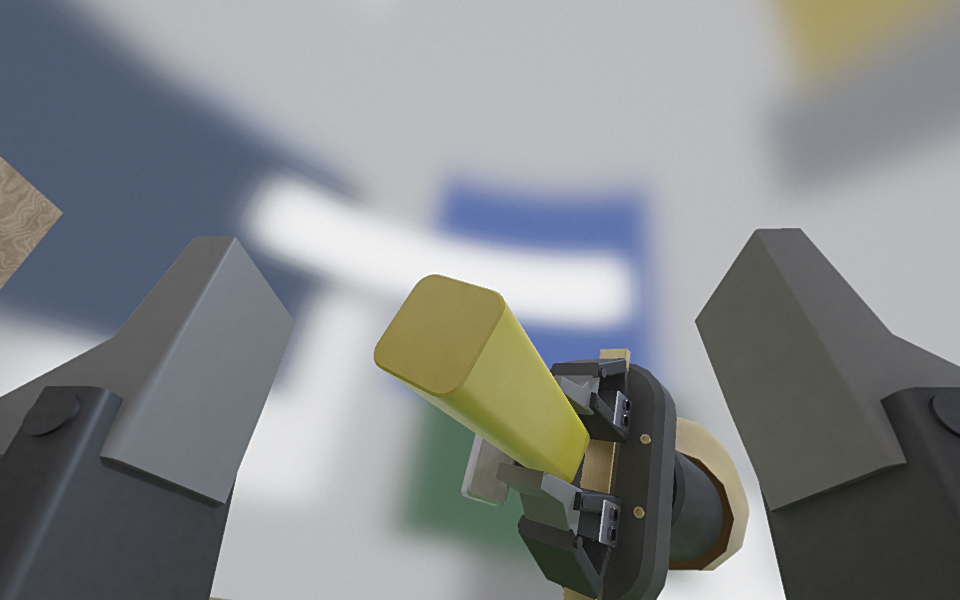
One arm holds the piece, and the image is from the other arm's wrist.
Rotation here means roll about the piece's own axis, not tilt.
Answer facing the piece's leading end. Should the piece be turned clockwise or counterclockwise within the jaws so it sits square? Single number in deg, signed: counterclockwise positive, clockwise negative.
14
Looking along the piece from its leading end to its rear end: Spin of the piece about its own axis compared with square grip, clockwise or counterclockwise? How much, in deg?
clockwise, 14°
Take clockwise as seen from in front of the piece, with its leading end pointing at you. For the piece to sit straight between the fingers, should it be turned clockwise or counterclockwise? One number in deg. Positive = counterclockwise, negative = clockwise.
14
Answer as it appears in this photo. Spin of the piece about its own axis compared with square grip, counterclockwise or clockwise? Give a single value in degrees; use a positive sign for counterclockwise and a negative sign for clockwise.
-14
